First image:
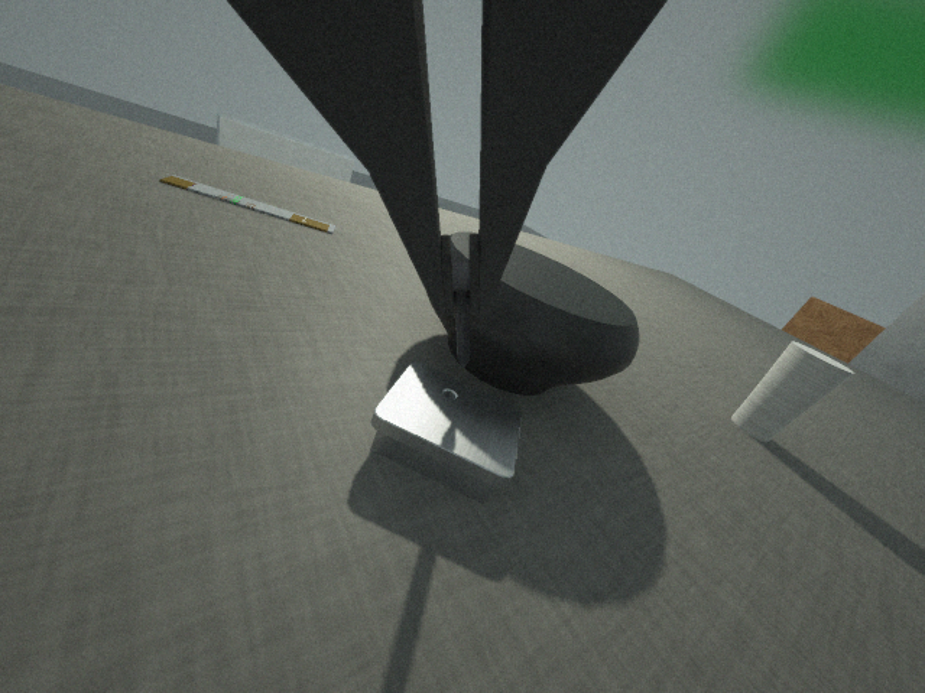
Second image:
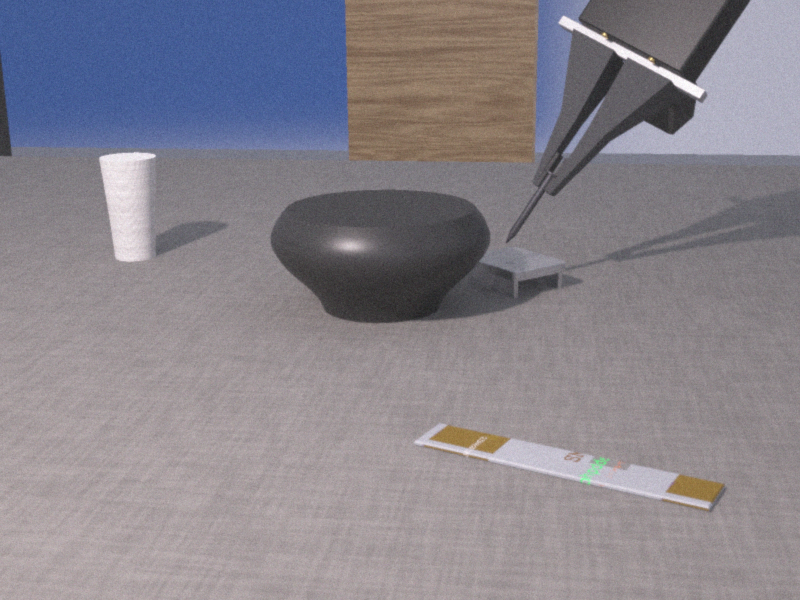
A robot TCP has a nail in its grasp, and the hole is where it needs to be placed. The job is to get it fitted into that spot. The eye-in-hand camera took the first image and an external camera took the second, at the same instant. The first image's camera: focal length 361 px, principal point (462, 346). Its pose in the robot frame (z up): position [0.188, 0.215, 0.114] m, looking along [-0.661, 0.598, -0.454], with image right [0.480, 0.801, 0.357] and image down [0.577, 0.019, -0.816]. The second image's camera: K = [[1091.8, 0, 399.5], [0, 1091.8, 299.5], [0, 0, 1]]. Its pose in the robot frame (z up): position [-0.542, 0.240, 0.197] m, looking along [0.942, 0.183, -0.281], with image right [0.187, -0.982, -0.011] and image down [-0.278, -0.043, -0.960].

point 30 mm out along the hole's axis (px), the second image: (510, 213)
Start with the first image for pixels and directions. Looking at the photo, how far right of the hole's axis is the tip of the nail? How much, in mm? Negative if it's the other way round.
0.7
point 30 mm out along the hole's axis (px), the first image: (478, 330)
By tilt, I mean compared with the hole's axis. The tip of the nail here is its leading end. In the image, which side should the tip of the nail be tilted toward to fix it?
Left
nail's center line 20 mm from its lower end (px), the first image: (462, 337)
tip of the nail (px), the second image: (506, 243)
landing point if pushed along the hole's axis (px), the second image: (505, 262)
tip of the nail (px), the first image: (463, 367)
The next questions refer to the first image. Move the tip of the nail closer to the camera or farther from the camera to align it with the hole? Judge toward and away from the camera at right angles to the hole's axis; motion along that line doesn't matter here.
closer
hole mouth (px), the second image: (509, 262)
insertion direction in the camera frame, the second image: [0.01, 0.96, 0.28]
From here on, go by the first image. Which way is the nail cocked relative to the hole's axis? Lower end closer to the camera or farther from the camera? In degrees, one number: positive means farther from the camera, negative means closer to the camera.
32
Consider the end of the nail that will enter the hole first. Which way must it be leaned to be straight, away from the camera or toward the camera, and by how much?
Toward the camera, 32°
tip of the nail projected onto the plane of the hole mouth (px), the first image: (453, 391)
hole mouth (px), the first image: (450, 393)
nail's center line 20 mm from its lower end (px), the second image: (524, 215)
